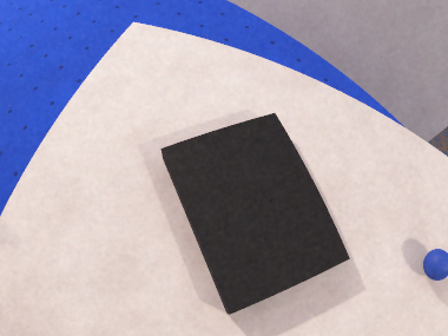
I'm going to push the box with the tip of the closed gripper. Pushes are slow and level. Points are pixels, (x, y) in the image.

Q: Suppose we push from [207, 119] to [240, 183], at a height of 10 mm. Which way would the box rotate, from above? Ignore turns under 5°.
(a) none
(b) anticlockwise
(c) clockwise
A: a
